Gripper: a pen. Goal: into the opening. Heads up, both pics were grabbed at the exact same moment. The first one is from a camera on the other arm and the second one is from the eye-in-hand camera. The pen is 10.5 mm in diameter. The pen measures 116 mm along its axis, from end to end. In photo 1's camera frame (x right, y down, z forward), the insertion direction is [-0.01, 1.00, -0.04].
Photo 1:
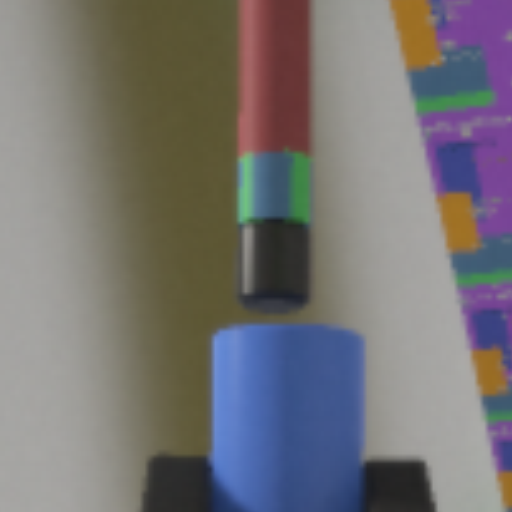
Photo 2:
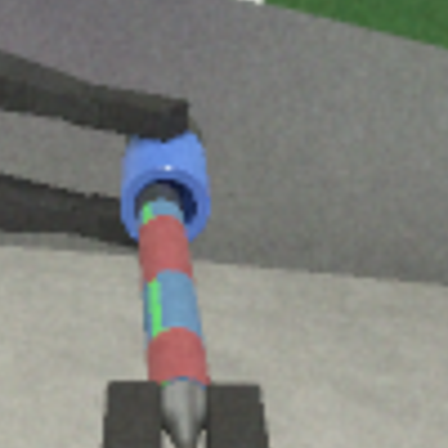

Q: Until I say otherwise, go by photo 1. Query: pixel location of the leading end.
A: [273, 306]
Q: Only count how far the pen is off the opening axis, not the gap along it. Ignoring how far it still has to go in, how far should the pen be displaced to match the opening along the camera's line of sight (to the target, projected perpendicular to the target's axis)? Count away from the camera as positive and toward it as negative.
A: +1.6 mm
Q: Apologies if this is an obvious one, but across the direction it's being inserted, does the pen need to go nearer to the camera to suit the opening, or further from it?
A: further
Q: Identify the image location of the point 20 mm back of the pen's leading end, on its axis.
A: [275, 171]
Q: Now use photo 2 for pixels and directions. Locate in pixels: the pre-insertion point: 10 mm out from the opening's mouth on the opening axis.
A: [165, 222]
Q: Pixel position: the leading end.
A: [158, 204]
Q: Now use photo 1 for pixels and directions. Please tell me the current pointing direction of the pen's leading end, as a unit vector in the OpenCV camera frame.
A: [-0.01, 1.00, -0.07]
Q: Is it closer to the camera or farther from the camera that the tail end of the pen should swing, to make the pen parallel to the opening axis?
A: Closer
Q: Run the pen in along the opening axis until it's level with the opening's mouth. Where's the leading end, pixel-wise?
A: [273, 334]
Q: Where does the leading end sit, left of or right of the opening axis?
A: Left
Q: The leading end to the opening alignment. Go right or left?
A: Right
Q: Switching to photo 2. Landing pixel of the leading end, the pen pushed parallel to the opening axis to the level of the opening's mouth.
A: [158, 198]
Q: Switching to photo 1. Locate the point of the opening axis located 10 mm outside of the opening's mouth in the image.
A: [289, 267]
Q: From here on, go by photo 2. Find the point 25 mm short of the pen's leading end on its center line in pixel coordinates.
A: [163, 243]
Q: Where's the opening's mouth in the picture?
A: [165, 208]
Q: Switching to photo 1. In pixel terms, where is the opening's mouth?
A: [289, 336]
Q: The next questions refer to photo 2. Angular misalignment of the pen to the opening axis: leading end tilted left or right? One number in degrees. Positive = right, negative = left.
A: -2.2
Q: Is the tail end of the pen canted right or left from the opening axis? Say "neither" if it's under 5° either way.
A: neither
